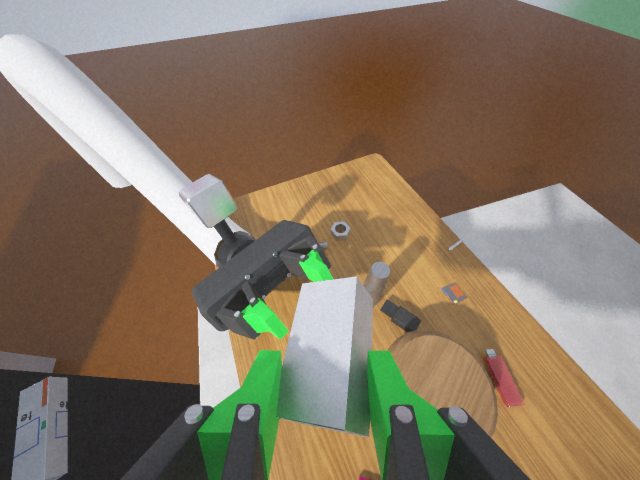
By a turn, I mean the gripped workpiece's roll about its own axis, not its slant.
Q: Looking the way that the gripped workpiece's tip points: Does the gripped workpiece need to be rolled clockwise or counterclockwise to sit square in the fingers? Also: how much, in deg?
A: clockwise, 28 degrees
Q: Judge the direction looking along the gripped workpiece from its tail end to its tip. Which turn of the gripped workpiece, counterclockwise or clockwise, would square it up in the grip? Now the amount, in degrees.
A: clockwise, 28 degrees
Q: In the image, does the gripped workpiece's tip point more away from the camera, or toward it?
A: away
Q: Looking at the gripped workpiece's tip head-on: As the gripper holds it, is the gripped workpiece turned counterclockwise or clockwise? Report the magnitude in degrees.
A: clockwise, 28 degrees
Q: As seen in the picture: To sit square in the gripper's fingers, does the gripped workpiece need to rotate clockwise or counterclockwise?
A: clockwise
